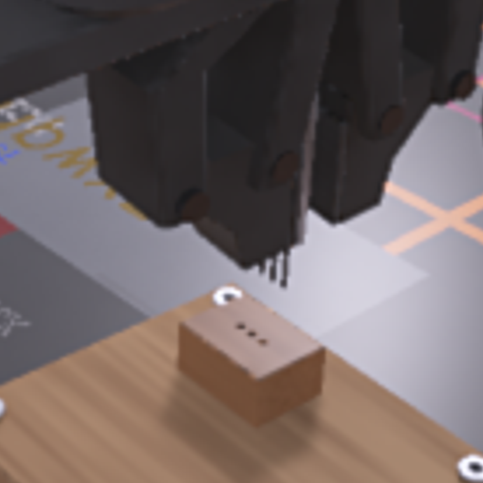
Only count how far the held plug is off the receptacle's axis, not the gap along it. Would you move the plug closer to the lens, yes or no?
Yes

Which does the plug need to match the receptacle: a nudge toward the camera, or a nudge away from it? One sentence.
It needs a nudge toward the camera.

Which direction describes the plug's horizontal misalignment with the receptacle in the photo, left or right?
Right

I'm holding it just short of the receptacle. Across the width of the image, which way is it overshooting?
To the right.
